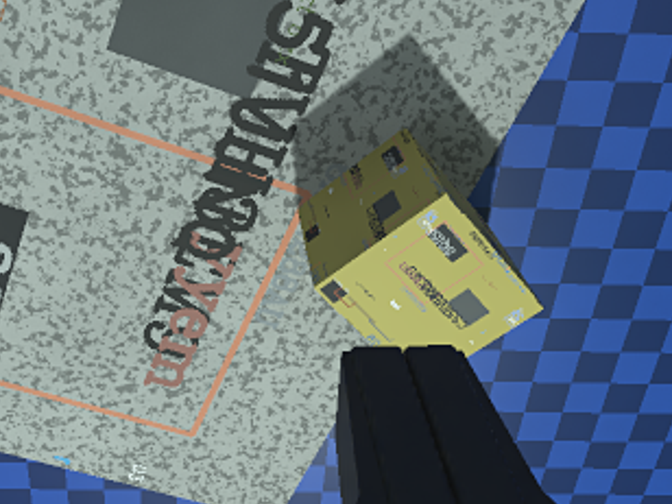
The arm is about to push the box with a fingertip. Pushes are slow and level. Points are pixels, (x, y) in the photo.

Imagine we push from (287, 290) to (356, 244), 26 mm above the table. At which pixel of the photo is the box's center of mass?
(410, 254)

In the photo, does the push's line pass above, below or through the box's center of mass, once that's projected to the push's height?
Above it

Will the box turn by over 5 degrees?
Yes
